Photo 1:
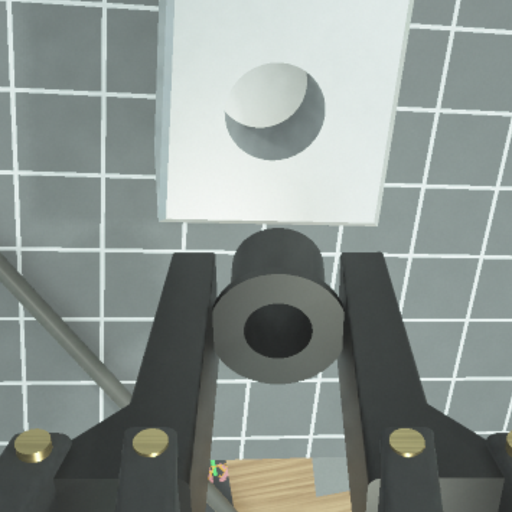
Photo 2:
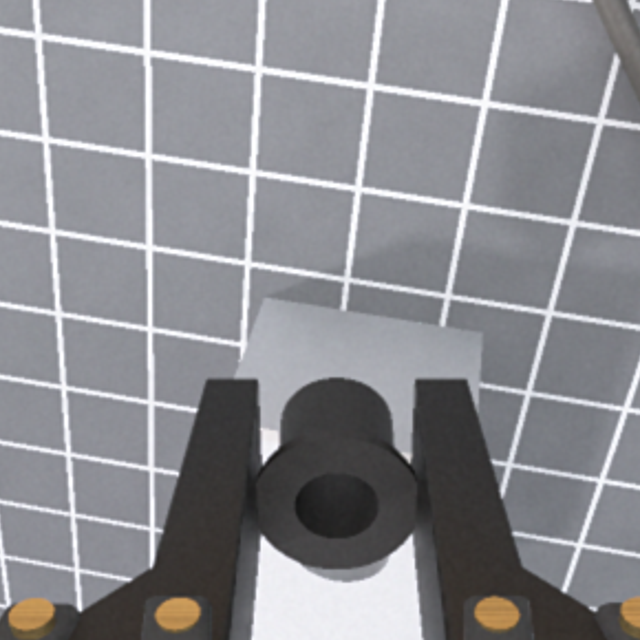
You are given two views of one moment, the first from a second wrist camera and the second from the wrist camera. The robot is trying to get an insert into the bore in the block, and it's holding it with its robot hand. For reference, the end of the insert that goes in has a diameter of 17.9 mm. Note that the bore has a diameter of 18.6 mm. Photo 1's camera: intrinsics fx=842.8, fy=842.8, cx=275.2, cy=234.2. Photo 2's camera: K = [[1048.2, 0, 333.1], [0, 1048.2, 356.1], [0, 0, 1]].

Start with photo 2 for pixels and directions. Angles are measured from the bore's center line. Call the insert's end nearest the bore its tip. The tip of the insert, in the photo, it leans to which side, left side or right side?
left

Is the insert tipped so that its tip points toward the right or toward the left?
Its tip points toward the left.

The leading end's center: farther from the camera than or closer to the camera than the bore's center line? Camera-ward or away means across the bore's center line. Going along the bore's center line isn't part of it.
Closer

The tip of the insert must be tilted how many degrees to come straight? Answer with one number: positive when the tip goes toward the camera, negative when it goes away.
+6°

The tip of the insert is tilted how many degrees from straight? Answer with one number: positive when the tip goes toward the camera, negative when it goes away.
-6°
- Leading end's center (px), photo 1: (277, 267)
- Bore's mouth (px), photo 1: (275, 112)
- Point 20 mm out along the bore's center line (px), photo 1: (293, 151)
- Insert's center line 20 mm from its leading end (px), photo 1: (278, 330)
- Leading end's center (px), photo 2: (336, 424)
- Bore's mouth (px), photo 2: (338, 546)
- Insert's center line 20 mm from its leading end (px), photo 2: (336, 504)
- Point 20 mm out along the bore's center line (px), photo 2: (321, 634)
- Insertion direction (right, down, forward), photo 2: [0.15, -0.58, 0.80]
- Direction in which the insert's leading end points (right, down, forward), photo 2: [0.00, -0.52, 0.86]
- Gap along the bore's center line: 3.0 mm
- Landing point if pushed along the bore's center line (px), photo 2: (339, 413)
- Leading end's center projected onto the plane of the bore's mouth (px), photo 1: (275, 260)
